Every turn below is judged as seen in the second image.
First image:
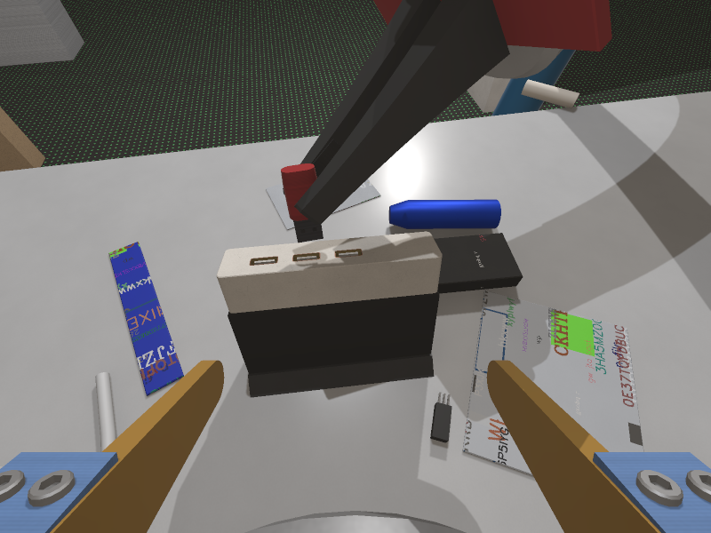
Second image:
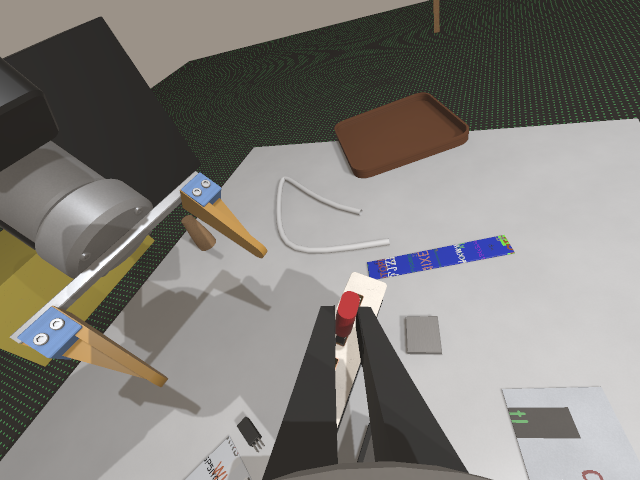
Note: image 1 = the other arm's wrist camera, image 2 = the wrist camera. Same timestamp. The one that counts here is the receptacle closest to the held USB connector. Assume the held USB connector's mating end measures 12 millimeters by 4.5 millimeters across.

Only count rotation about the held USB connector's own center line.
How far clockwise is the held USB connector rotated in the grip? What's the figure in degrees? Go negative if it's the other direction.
17

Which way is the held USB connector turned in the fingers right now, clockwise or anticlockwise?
Clockwise
